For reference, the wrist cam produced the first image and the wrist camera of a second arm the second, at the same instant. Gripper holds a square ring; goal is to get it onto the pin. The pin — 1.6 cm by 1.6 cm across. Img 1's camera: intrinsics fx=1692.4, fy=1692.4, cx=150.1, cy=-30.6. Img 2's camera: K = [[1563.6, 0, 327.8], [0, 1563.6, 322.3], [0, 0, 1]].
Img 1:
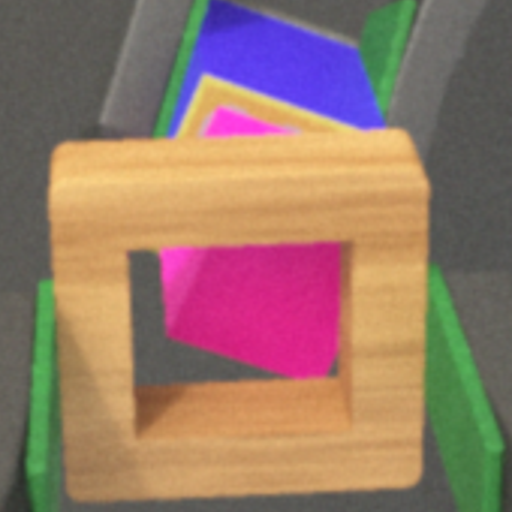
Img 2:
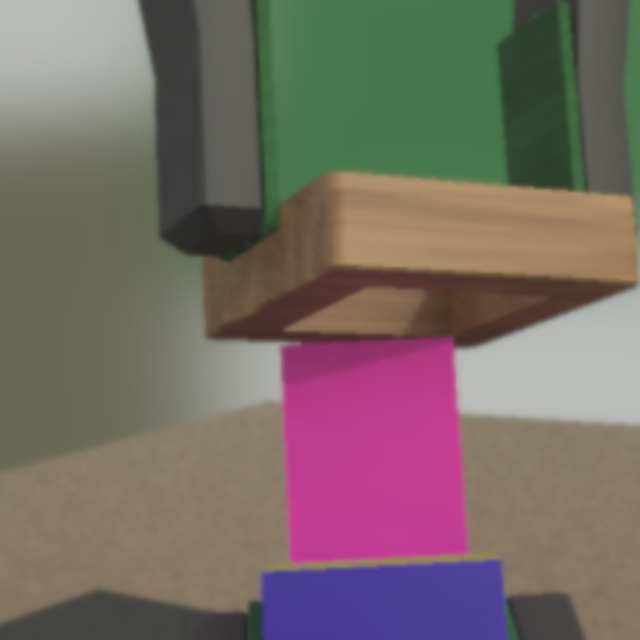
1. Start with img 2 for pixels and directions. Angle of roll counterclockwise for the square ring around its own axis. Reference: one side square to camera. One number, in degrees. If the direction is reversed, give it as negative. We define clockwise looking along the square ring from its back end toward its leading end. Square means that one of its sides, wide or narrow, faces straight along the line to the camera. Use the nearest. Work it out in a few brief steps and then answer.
Across its leading end, its midline runs from x=260, y=307 to x=552, y=320
Square to the camera, that would run from x=248, y=324 to x=578, y=303
So it's rolled about 29° counterclockwise
Answer: 29

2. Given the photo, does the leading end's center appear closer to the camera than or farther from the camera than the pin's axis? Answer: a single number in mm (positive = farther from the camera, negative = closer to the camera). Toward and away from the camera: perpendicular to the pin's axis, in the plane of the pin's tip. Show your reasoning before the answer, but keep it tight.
Img 2: leading end at x=412, y=314, pin at x=363, y=356
Img 1: leading end at x=234, y=292, pin at x=277, y=294
Let g be the gap along the axis, d the offset away from img 2's camera, and s the offset to the right in img 2
s ≈ 5.0 mm
In img 2 it looks 3.9 mm out along the axis: 0.98 g - 0.18 d = 3.9
In img 1 it looks -0.9 mm out along the axis: 0.52 g + 0.69 d - 0.5 s = -0.9
Solving: g = 3.9 mm, d = -0.6 mm
Answer: -0.6

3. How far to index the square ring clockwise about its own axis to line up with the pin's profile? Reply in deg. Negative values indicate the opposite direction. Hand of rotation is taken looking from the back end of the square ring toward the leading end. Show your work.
Across its leading end, its midline runs from x=260, y=307 to x=552, y=320
Matched to the pin, that would run from x=247, y=321 to x=576, y=306
So it's rolled about 24° counterclockwise
Answer: 24

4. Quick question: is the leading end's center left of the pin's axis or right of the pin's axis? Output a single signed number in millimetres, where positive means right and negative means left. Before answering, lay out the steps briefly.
Leading end at x=412, y=314, pin at x=363, y=356
Gap along the axis ≈ 3.8 mm
Pushed straight on, it lands at x=415, y=352
Its miss has a component of 52.1 px right
Scale that way ≈ 10.35 px/mm
Offset = 52.1 / 10.35 = 5.0 mm
Answer: 5.0
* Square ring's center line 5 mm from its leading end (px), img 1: x=238, y=321
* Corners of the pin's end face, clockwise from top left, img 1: x=231, y=196, x=388, y=251, x=320, y=387, x=167, y=336
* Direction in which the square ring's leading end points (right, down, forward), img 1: [-0.03, -0.35, 0.94]
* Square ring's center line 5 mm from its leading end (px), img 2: x=409, y=264
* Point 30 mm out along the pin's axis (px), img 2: x=346, y=64
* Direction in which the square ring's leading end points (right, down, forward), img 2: [0.05, 0.98, -0.20]
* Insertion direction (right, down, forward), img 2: [0.05, 0.98, -0.20]
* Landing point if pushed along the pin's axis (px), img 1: x=231, y=270

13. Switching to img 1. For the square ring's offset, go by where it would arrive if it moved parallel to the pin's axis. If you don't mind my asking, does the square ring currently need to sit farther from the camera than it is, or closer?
farther
